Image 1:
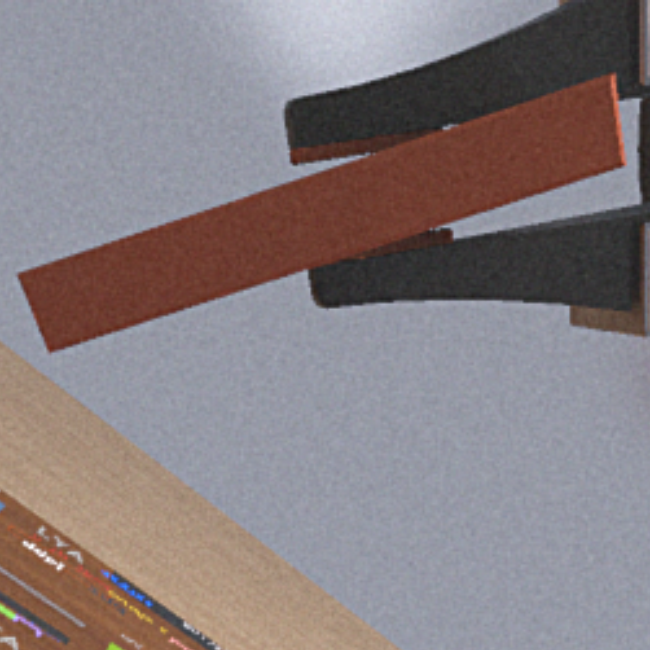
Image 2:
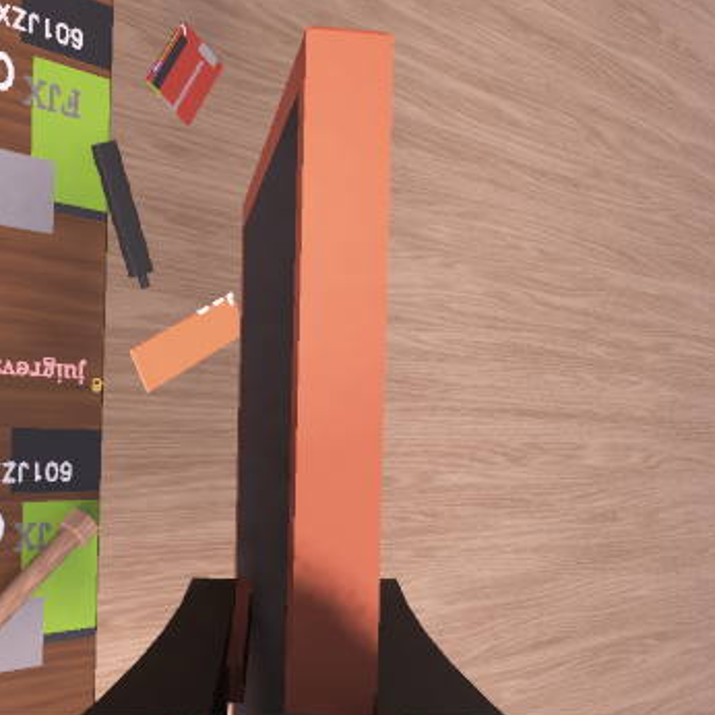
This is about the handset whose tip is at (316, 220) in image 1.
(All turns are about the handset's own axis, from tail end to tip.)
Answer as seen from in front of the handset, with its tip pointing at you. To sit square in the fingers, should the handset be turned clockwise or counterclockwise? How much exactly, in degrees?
Clockwise, 8 deg
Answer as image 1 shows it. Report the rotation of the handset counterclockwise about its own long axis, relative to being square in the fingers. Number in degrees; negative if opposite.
8
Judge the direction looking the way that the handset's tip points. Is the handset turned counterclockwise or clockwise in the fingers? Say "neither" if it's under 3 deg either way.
Clockwise
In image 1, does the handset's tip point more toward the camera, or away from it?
Toward
